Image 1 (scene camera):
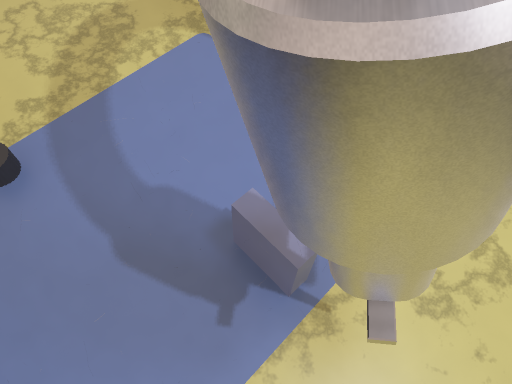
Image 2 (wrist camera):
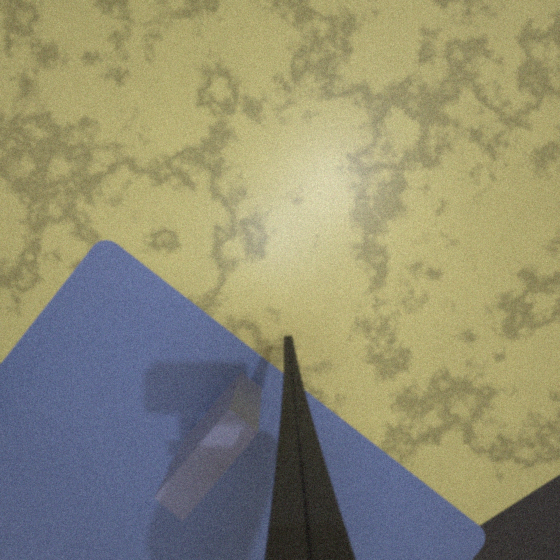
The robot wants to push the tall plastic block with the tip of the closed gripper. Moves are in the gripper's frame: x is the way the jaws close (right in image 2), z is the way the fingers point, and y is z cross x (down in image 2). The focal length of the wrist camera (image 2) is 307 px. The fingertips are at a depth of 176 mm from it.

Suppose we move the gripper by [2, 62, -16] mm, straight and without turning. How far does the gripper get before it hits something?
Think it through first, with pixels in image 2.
Path of the gripper's tip: [287, 338] to [287, 447]
Height above the table: 52 mm to 52 mm
Nothing is in the way.
Answer: All the way
